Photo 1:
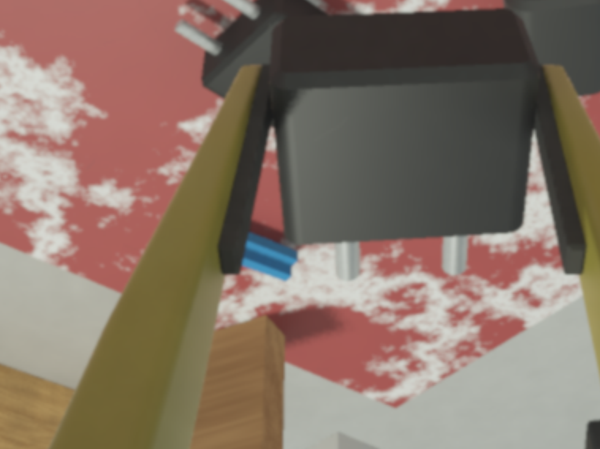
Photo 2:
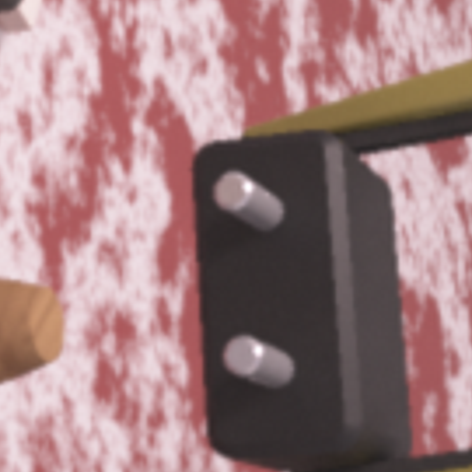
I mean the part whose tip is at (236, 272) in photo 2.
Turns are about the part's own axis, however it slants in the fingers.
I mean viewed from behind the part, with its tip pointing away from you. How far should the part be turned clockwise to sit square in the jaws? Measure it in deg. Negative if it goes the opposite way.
5
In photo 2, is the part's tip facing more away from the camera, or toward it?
toward
